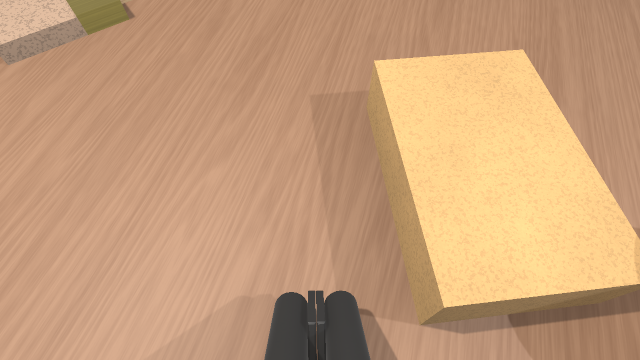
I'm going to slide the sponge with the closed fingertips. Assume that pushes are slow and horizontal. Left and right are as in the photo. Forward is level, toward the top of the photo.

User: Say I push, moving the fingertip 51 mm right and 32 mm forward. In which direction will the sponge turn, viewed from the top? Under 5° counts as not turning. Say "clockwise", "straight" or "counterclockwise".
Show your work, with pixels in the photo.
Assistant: The push goes from (316, 320) to (449, 234).
In the photo, it goes mostly right.
The center of mass is at (477, 171). Projected to the push's height, it's at (474, 175).
The push's line passes below the center of mass.
Pushing right, below the center of mass, turns it counterclockwise.
Answer: counterclockwise
